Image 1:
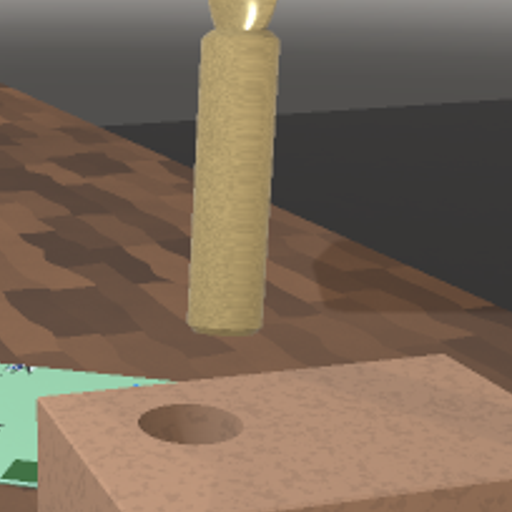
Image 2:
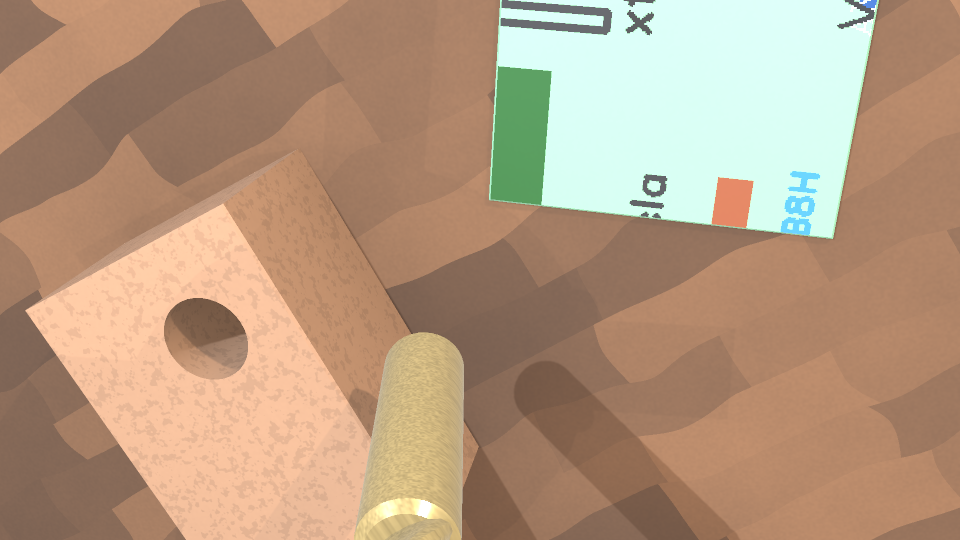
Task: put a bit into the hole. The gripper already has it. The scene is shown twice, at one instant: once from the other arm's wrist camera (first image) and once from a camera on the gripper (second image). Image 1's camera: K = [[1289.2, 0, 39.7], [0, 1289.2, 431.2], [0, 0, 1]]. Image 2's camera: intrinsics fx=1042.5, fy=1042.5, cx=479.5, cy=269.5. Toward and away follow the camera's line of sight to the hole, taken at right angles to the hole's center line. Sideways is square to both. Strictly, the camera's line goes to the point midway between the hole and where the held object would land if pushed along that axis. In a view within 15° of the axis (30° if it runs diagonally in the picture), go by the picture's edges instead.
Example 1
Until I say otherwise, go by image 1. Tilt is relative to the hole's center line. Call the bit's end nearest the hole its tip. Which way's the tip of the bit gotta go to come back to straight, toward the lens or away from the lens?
Away
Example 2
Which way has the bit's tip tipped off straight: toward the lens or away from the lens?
Toward the lens, by 12°.
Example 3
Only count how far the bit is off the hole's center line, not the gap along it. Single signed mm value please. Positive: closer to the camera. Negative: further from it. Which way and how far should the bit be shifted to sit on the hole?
37.7
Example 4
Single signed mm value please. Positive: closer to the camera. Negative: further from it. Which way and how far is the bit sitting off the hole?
-37.7
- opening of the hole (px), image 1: (190, 423)
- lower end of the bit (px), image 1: (224, 332)
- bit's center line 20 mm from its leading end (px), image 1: (230, 212)
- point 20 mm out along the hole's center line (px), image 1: (197, 289)
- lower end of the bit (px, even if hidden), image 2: (424, 365)
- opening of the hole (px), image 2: (205, 339)
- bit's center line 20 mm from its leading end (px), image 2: (418, 427)
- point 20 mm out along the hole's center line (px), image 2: (147, 396)
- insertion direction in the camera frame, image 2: [0.20, -0.37, 0.91]
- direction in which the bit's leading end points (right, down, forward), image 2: [-0.01, -0.36, 0.93]
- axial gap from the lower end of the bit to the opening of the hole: 1.2 mm
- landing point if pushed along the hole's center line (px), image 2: (426, 361)
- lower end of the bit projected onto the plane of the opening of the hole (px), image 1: (223, 338)
